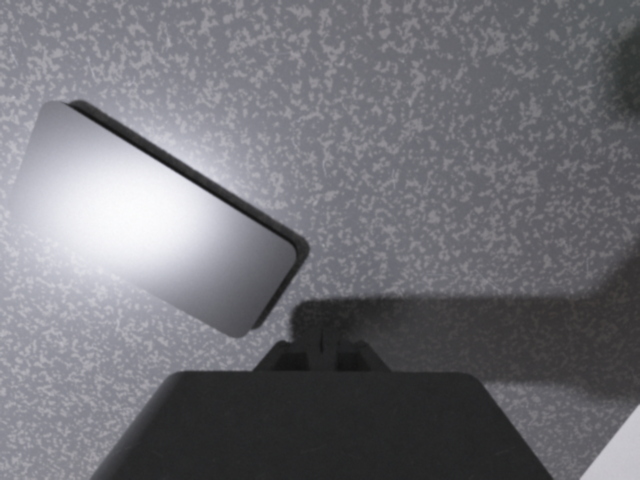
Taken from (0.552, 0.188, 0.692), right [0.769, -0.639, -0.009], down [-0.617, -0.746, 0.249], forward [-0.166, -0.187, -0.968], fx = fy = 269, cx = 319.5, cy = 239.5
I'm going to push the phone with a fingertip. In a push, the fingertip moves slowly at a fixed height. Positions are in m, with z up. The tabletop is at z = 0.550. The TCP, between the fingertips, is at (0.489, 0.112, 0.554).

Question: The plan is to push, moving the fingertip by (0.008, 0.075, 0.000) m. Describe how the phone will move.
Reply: It slides, and turns counterclockwise by about 15° (seen from above).

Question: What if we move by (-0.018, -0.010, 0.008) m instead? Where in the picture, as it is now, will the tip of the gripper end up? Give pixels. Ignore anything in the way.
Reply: (308, 381)
